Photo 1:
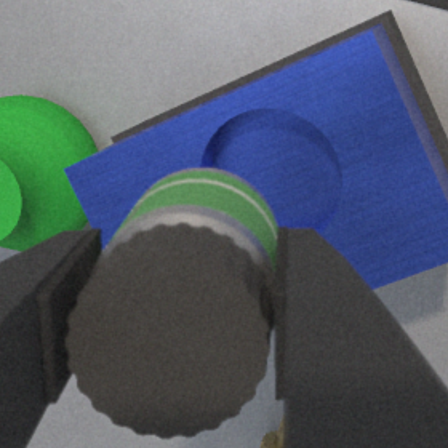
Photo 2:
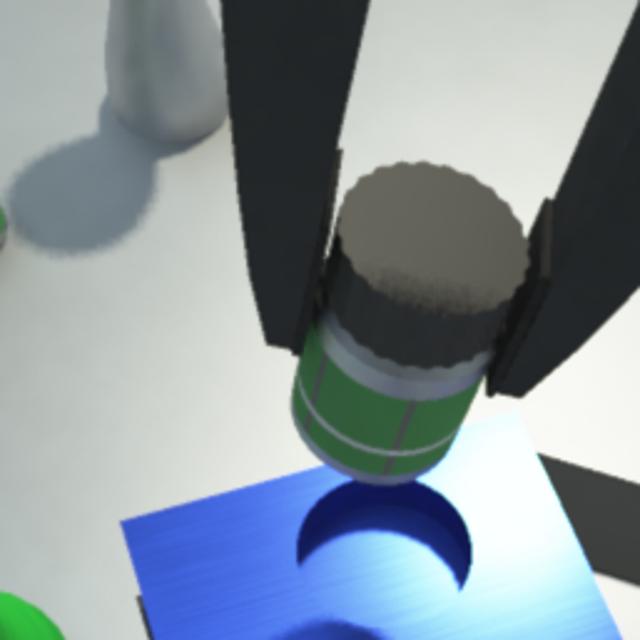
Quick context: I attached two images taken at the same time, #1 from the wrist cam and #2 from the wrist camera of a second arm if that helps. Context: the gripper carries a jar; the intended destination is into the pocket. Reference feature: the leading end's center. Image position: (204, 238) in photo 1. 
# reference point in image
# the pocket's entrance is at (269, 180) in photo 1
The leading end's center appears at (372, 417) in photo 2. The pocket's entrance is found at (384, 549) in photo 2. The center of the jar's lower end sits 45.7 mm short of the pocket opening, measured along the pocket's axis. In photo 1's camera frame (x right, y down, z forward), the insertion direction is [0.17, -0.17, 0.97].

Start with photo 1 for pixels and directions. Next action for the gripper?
Swing the jar's tail end 11° to the left, pivoting on its leading end. Shift the jar 4 mm to the right. Then slide it straight in.
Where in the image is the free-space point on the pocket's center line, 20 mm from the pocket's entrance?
(251, 202)
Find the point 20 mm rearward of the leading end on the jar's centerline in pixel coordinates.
(191, 277)
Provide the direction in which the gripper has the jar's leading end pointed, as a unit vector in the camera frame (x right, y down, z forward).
[-0.02, -0.17, 0.98]
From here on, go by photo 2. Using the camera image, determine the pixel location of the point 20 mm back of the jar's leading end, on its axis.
(396, 346)
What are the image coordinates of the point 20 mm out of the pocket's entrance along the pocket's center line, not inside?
(387, 498)
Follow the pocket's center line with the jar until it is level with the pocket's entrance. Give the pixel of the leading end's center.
(368, 547)
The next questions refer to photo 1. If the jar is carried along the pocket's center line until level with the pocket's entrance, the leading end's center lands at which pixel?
(256, 179)
